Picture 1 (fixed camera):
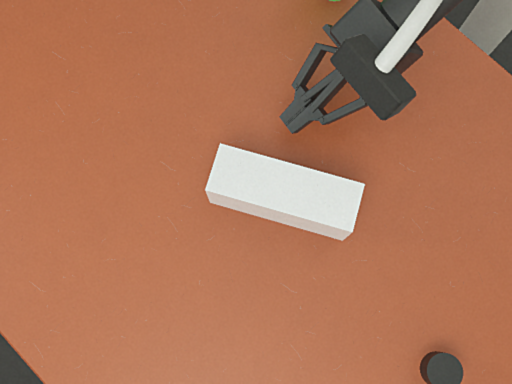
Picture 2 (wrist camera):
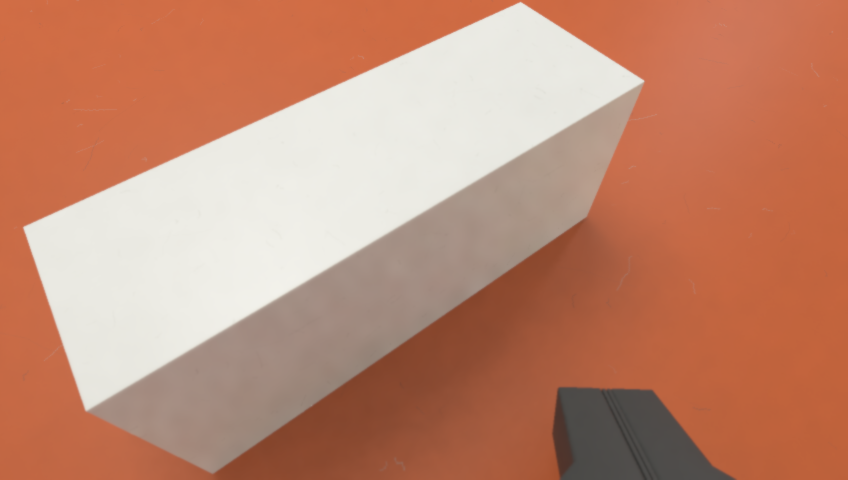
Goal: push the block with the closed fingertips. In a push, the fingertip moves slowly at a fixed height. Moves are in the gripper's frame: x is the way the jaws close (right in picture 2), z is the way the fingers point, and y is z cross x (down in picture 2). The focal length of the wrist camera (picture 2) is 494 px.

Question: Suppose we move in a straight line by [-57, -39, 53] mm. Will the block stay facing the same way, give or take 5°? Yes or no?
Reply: No
